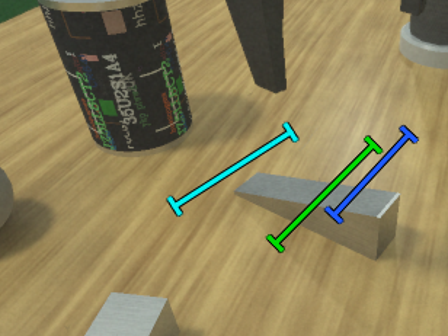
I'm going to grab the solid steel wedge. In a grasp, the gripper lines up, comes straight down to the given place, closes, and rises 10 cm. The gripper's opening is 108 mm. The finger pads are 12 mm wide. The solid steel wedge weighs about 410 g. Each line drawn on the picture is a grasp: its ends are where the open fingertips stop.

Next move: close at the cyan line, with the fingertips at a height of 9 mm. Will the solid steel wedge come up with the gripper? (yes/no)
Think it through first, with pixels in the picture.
Open fingertips: [174, 206] and [290, 132]
Way in: clear.
Between the pads: nothing. They close 24 mm to the side of it.
Answer: no
